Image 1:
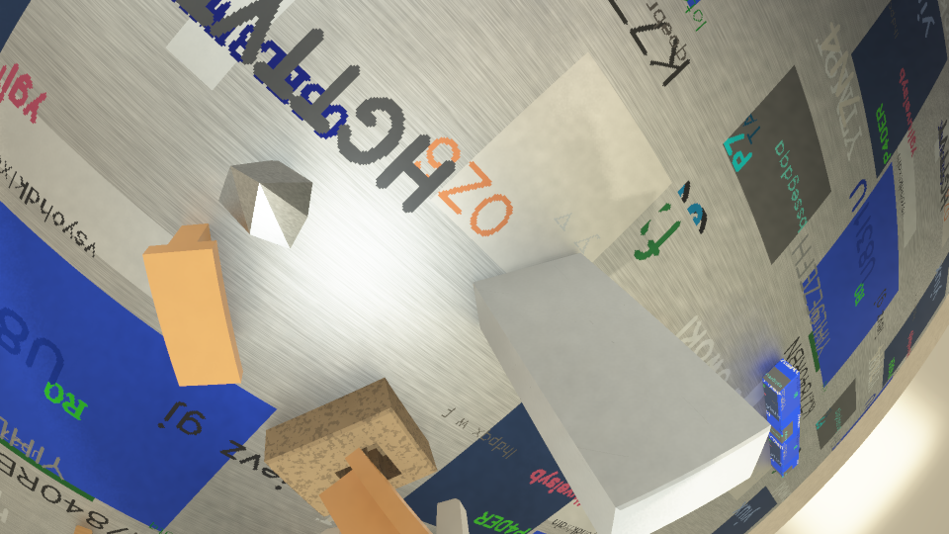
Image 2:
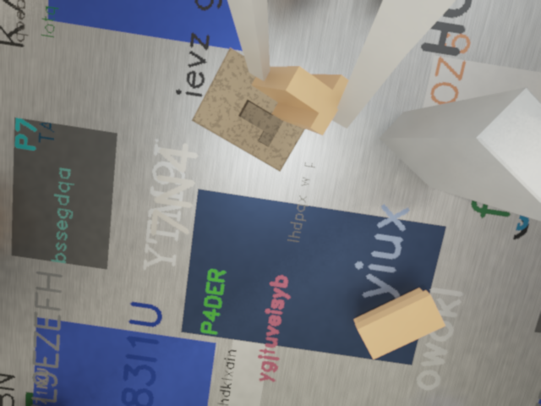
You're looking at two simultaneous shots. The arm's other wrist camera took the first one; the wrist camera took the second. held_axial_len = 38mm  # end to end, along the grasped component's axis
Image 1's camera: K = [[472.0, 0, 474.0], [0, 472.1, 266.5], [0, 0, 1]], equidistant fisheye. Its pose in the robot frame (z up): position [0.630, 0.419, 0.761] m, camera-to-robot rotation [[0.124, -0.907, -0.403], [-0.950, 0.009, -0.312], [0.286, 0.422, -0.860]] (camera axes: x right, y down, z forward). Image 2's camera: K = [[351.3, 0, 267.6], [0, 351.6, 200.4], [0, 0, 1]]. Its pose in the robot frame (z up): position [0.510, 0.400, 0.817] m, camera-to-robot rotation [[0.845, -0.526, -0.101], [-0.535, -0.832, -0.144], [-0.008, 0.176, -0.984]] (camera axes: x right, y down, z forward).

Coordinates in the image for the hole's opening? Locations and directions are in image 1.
(364, 469)
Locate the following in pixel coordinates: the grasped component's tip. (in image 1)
(350, 483)
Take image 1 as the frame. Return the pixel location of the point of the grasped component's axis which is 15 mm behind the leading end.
(373, 516)
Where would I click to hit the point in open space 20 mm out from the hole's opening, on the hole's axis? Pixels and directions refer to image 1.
(373, 518)
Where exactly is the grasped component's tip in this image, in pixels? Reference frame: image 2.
(275, 88)
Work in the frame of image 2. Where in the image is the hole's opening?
(260, 118)
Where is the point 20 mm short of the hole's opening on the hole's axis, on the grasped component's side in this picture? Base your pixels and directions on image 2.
(259, 115)
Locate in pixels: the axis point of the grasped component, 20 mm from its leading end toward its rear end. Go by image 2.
(293, 91)
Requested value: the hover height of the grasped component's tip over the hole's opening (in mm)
14.4
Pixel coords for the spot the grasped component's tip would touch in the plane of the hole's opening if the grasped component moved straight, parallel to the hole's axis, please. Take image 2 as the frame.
(274, 93)
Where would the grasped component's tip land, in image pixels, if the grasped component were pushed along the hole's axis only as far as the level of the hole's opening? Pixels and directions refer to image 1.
(345, 448)
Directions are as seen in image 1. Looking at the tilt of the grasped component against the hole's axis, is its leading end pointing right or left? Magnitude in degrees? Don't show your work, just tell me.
19° left
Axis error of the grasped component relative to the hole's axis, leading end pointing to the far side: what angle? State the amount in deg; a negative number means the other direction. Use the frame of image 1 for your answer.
9
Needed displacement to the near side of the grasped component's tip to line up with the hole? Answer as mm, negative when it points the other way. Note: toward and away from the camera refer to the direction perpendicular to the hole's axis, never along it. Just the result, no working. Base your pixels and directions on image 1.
-11.1
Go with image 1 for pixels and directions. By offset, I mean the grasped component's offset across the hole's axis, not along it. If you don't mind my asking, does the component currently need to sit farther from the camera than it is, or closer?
farther
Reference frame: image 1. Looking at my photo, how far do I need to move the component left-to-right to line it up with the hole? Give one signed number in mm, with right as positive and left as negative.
+5.1 mm
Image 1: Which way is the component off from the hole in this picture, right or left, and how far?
Left, 5.1 mm
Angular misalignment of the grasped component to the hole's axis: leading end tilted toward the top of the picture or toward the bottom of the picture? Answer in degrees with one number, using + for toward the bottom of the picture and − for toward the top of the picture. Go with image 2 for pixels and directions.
-10
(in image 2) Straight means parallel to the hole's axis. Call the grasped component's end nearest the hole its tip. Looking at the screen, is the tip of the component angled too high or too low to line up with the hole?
Too high
